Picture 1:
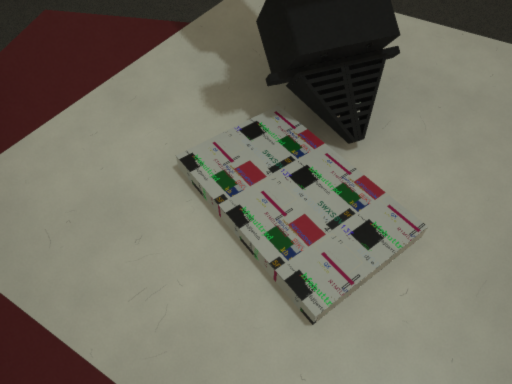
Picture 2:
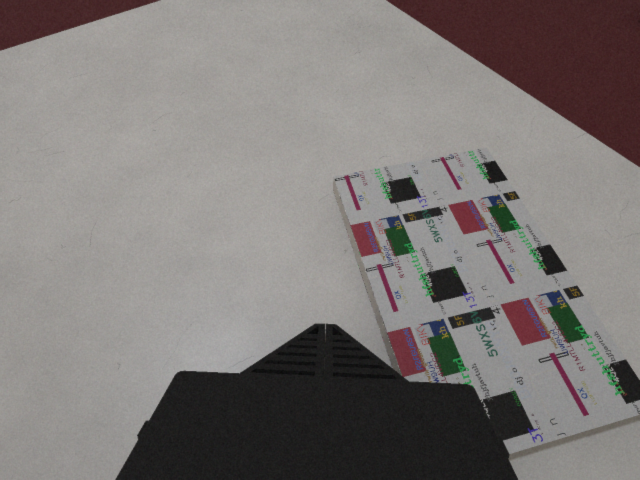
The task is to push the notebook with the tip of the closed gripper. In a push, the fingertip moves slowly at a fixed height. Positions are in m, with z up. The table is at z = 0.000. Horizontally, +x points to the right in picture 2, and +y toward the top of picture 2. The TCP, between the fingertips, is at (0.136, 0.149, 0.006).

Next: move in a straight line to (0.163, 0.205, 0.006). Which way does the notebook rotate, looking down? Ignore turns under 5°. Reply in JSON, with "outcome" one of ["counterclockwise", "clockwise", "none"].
{"outcome": "clockwise"}

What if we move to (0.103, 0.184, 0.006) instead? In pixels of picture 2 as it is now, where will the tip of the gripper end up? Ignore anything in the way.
(257, 258)

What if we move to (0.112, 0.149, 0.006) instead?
(270, 331)
